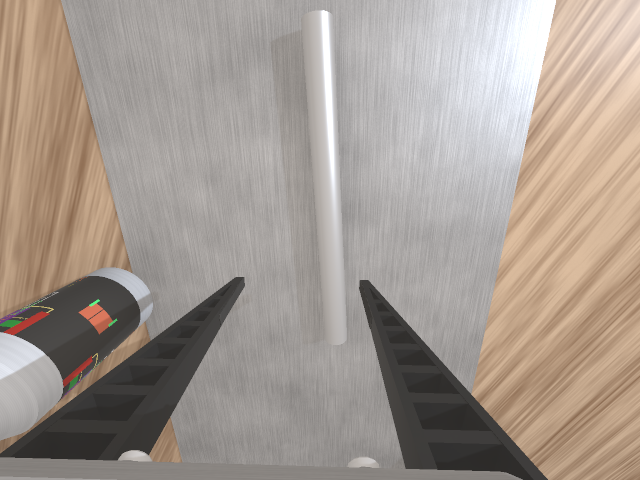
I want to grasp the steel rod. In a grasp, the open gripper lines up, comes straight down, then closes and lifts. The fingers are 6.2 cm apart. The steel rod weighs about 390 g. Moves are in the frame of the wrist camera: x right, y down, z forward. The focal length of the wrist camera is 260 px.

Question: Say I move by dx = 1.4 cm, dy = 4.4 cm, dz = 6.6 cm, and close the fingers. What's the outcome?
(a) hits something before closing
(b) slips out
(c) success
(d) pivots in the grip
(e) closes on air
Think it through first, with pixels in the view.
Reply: Open fingertips: [285, 323] and [363, 325]
Their height above the table: 0.5 cm
Way in: clear.
The fingers overlap it by 1.2 cm from their tips.
Width at the pads: 1.7 cm
Once gripped, the pads press on it head-on.
Weight: about 390 g
Center of mass: [328, 207], 9.5 cm horizontally from the middle of where it's gripped
That's more twist than the pads can resist.
Answer: d
